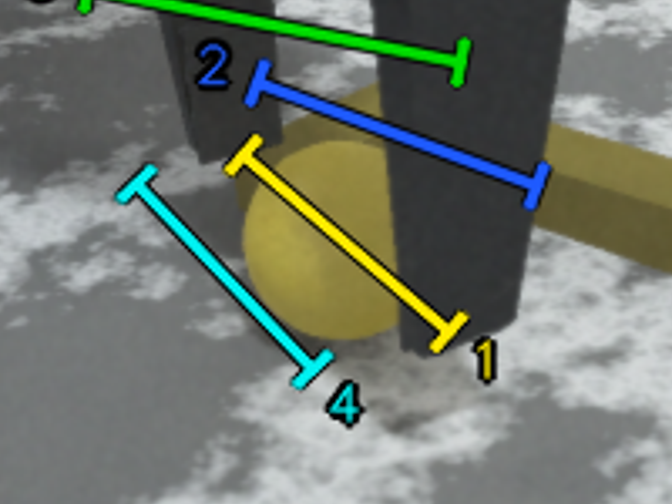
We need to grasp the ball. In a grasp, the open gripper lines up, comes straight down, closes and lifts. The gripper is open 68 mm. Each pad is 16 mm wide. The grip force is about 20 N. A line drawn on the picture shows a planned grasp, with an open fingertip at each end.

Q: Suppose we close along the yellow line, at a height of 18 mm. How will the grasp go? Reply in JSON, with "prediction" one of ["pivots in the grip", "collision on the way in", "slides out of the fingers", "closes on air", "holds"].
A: {"prediction": "holds"}
